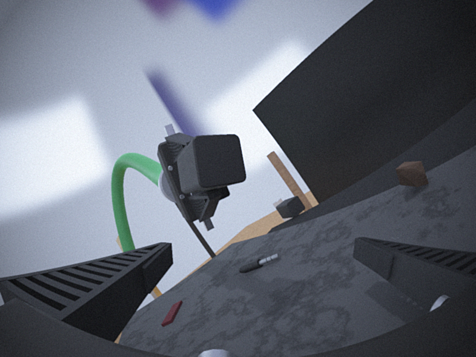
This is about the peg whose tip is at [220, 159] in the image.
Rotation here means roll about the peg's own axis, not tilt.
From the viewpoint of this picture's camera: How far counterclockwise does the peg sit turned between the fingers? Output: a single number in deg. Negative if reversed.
-14.4
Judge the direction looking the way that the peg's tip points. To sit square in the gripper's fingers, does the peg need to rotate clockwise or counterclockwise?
clockwise
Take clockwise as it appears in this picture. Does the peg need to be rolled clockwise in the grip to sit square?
no
